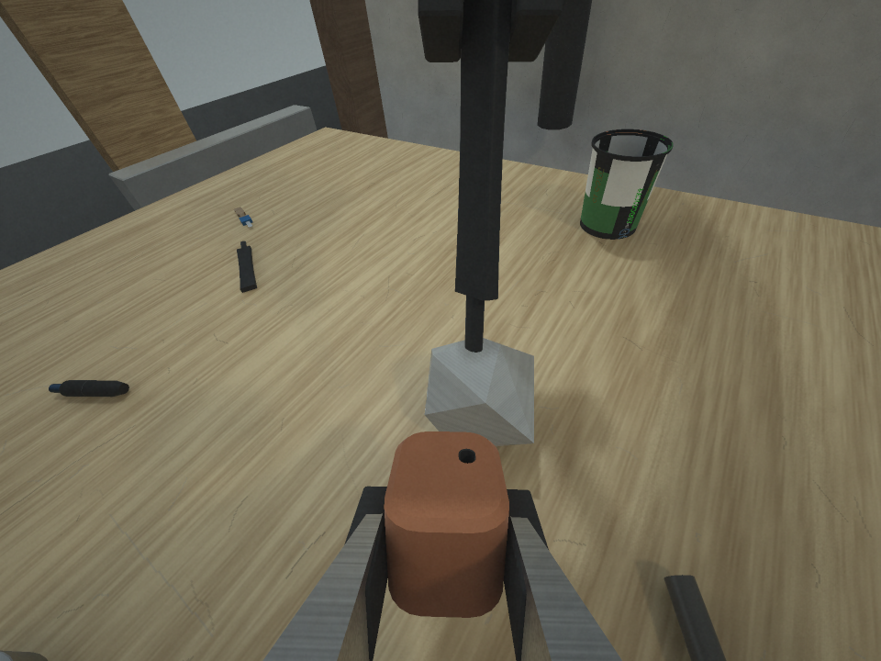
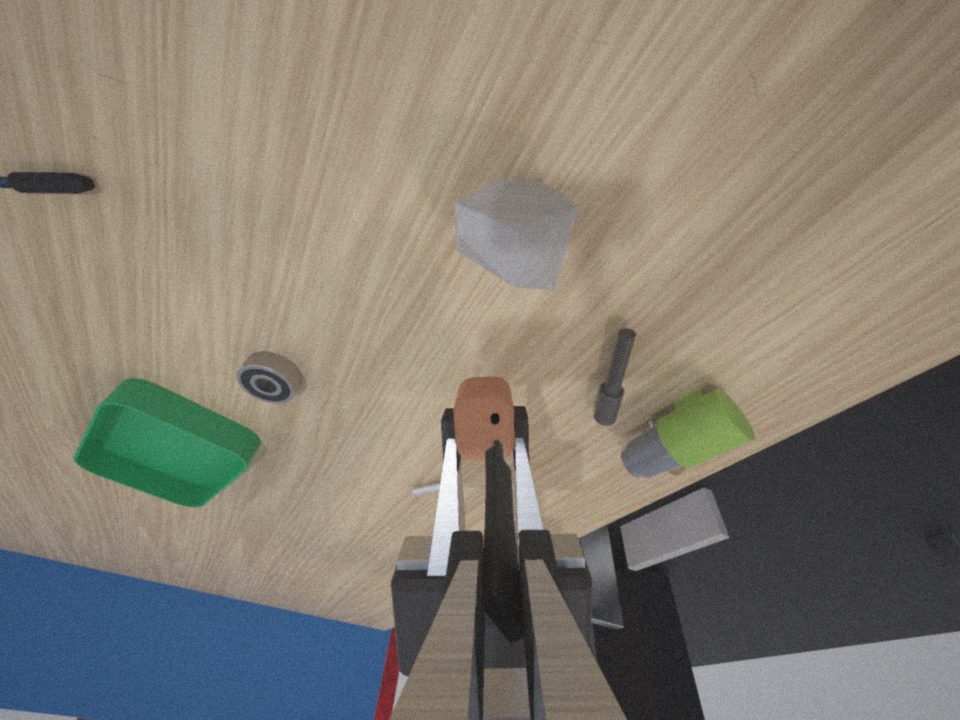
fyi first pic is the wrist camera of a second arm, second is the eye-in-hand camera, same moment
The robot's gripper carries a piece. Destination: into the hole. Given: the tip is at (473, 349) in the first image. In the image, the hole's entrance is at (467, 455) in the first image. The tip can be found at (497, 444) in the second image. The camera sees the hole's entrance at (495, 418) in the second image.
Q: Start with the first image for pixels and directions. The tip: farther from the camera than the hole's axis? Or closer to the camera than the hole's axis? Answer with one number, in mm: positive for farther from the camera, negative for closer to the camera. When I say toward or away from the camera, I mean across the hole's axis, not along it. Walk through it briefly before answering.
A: The first image: tip at (473, 349), hole at (467, 455)
The second image: tip at (497, 444), hole at (495, 418)
Let g be the gap along the axis, d the offset away from the first image's camera, and s the offset to the right in the first image
s ≈ 0.7 mm
In the first image it looks 23.8 mm out along the axis: 0.8 g + 0.6 d = 23.8
In the second image it looks 9.9 mm out along the axis: 0.39 g - 0.92 d + 0.05 s = 9.9
Solving: g = 28.7 mm, d = 1.4 mm
Answer: 1.4

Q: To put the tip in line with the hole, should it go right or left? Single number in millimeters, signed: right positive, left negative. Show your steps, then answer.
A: Tip at (473, 349), hole at (467, 455)
Gap along the axis ≈ 28.5 mm
Pushed straight in, it lands at (470, 452)
Its miss has a component of 2.8 px right
Scale that way ≈ 3.91 px/mm
Offset = 2.8 / 3.91 = 0.7 mm
Answer: -0.7

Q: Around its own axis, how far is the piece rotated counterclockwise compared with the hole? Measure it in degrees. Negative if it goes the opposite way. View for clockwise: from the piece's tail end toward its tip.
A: 32

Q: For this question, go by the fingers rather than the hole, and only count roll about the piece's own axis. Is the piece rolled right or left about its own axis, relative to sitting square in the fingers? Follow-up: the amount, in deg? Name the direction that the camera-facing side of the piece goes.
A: 32° right

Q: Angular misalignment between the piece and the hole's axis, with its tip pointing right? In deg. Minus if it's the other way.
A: 0

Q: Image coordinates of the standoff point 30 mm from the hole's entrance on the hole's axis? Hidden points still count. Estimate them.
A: (470, 345)

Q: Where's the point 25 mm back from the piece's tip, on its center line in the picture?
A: (477, 239)

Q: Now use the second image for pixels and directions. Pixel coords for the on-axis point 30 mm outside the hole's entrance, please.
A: (495, 450)

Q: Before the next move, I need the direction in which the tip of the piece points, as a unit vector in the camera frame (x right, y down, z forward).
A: [0.03, -0.25, 0.97]

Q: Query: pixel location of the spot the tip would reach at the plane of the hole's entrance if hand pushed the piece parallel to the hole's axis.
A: (496, 415)

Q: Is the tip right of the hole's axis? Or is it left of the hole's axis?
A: right

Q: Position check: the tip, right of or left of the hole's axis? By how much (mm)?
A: 0.8 mm right
